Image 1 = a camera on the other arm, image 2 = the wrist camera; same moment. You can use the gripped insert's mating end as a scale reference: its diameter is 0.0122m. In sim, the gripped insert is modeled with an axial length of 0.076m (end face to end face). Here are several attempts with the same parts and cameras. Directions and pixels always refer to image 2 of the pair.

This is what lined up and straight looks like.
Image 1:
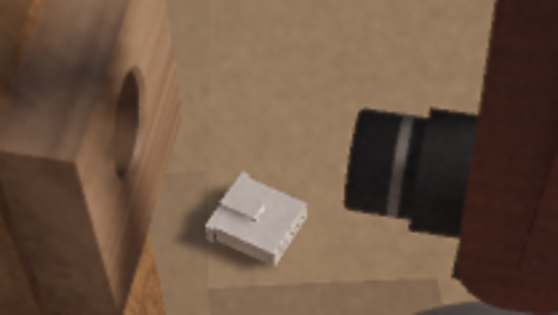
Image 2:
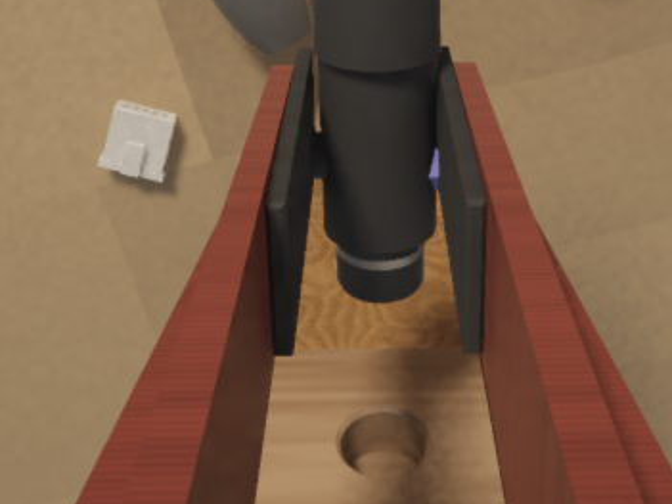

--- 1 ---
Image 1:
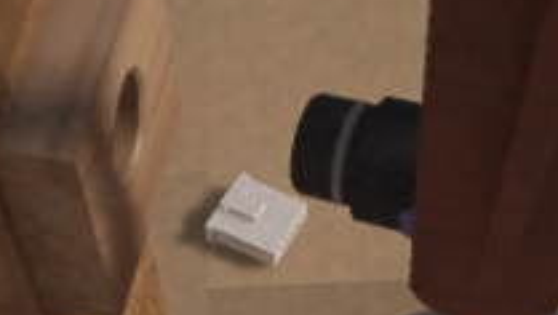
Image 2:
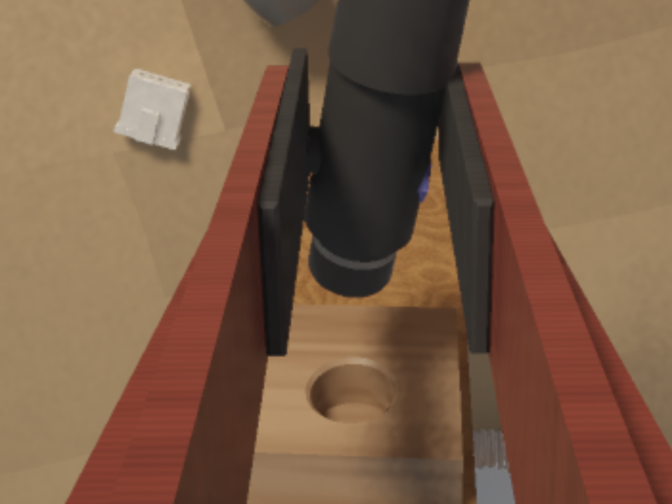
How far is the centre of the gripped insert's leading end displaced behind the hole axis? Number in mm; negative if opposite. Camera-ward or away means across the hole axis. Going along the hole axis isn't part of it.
-2.1
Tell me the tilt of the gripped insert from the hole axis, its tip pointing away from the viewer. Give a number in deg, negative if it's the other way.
8
